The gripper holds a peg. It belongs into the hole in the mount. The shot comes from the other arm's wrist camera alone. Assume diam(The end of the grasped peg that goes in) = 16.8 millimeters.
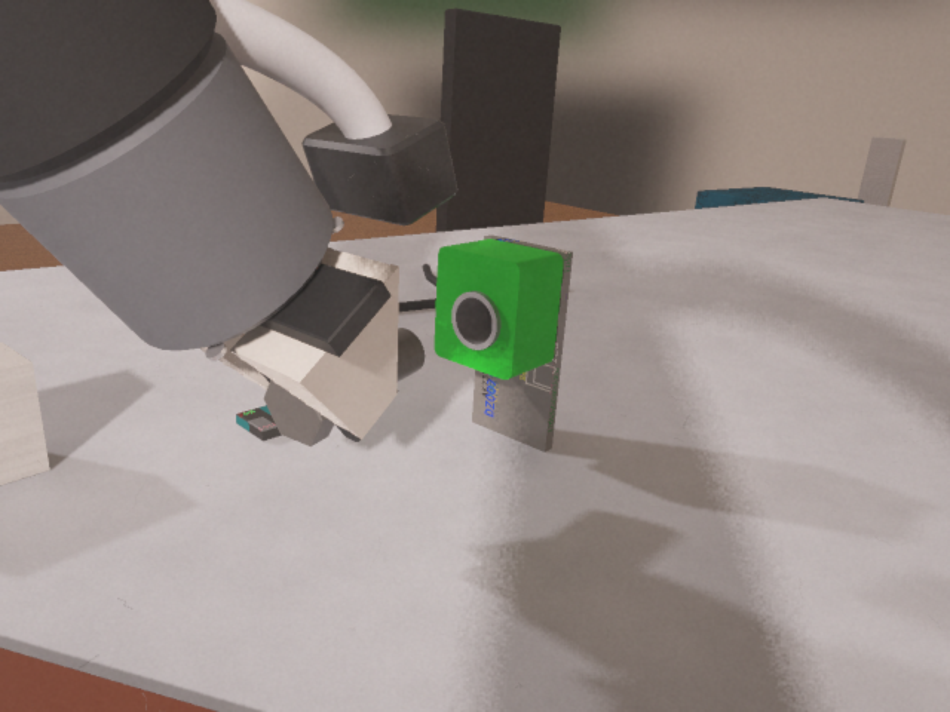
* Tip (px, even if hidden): (408, 349)
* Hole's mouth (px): (473, 321)
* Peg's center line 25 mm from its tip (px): (360, 374)
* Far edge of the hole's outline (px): (457, 326)
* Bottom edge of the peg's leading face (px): (415, 368)
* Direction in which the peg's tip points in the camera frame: [0.56, -0.33, 0.76]
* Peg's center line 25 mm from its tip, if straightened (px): (353, 366)
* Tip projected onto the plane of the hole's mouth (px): (459, 333)
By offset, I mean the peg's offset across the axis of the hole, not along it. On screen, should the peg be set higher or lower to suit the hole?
higher
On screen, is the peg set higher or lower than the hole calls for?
lower
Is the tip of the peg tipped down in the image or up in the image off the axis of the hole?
Up
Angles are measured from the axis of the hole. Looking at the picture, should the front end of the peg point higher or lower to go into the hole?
lower
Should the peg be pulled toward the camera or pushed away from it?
pulled
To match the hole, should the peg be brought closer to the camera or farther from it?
Closer
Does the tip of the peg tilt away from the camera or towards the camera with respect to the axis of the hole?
Away
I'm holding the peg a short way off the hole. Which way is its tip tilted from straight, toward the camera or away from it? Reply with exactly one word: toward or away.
away
